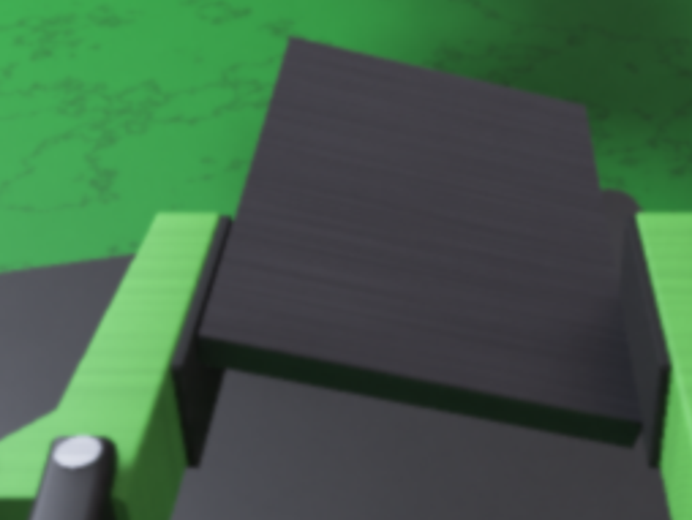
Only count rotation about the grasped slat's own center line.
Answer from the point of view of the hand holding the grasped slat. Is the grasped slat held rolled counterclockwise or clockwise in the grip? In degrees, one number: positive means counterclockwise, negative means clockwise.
-15
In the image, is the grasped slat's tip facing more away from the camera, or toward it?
away
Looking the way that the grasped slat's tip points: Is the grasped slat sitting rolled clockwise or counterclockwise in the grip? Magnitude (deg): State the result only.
clockwise, 15 degrees
